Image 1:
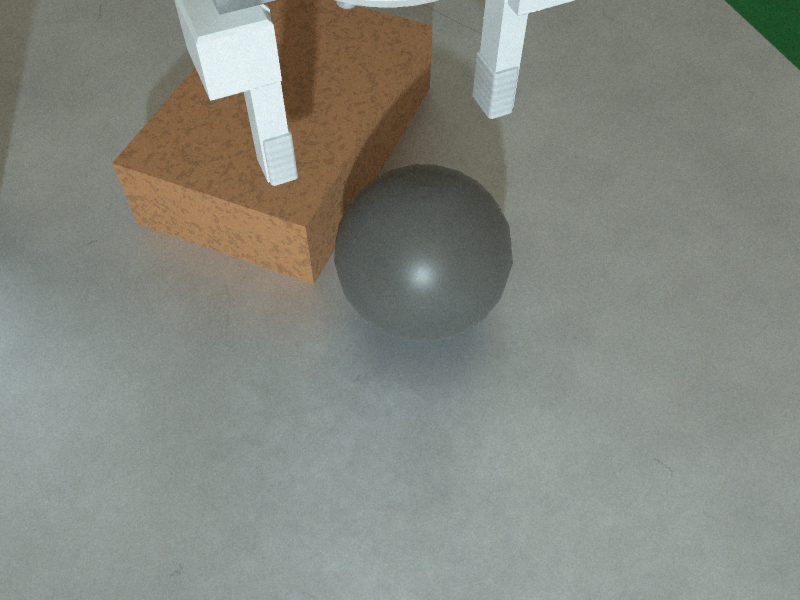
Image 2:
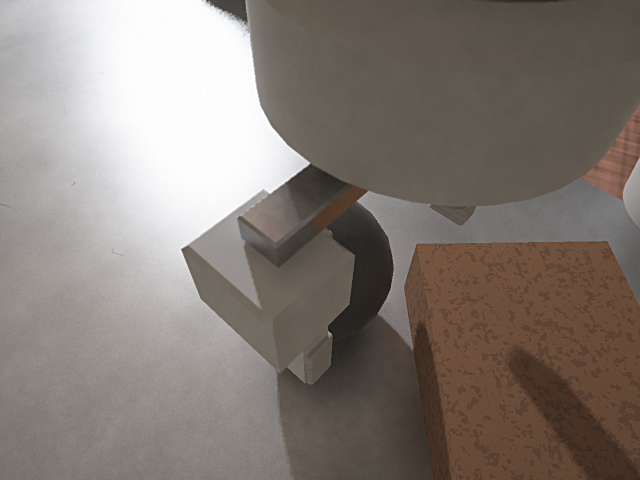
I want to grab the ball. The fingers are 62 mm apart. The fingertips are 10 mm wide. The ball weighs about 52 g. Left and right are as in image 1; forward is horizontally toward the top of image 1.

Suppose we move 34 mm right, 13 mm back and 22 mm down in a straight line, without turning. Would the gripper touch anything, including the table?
Yes
